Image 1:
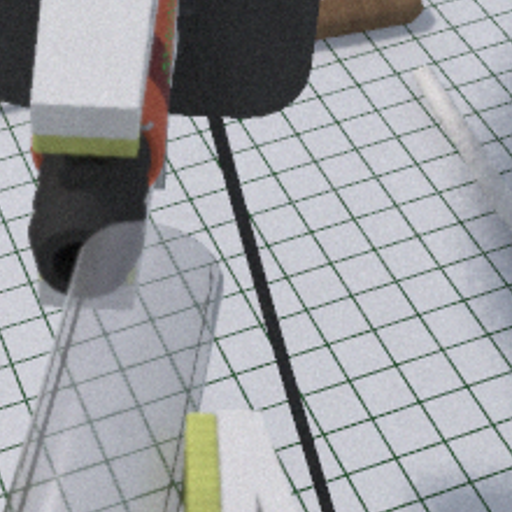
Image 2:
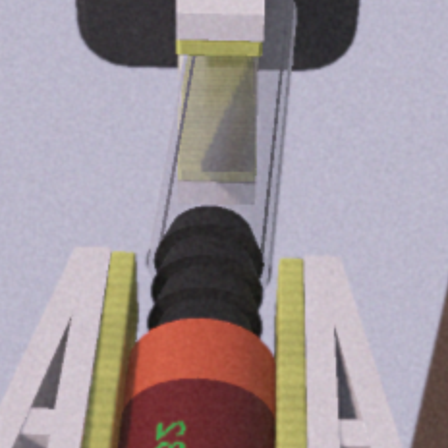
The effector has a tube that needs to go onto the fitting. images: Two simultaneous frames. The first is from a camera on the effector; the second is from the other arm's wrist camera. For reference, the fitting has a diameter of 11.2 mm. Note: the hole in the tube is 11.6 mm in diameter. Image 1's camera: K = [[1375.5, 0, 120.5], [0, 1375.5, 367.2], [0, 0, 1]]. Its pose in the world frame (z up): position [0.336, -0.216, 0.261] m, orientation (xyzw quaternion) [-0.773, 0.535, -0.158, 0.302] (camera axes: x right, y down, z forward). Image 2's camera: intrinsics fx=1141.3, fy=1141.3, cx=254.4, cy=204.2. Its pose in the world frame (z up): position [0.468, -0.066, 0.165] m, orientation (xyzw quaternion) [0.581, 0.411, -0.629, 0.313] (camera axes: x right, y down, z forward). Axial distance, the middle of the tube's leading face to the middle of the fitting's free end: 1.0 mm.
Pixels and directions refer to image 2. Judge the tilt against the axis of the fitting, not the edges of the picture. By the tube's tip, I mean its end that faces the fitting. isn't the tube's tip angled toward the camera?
no
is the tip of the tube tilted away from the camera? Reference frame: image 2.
yes
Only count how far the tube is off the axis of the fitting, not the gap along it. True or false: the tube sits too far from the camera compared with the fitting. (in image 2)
True
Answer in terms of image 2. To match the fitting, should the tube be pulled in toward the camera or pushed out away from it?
Pulled in
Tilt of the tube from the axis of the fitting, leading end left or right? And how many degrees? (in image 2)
Left, 4°
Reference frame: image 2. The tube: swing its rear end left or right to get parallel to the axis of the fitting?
Left
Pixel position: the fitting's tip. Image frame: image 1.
(82, 264)
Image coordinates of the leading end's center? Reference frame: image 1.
(150, 274)
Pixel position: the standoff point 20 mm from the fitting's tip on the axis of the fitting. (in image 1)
(60, 423)
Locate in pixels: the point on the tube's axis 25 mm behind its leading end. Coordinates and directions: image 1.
(97, 490)
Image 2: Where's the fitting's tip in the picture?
(210, 235)
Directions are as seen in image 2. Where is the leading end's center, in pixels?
(208, 271)
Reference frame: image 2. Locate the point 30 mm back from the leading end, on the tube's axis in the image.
(235, 79)
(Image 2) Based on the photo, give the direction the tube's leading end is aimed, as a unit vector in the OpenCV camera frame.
[-0.09, 0.76, -0.64]
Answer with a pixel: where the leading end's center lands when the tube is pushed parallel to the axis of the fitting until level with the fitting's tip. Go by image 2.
(207, 278)
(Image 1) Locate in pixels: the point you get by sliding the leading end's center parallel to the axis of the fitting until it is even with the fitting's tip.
(151, 266)
